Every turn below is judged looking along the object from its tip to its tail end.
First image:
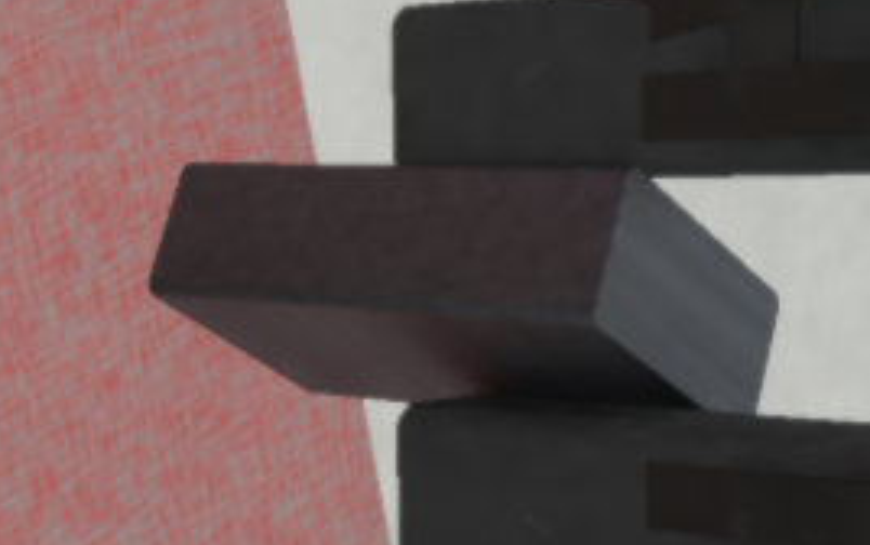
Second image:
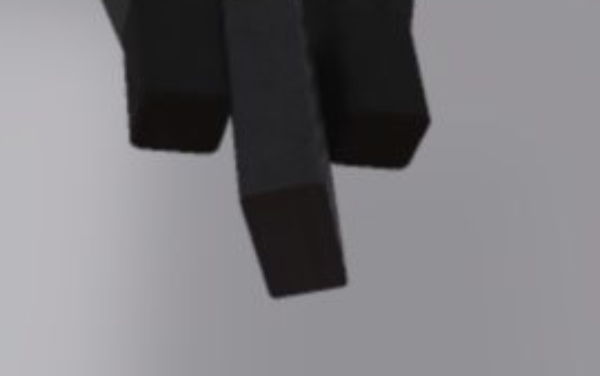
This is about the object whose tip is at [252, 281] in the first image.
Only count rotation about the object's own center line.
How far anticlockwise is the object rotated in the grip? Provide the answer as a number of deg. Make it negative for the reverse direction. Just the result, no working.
24.3
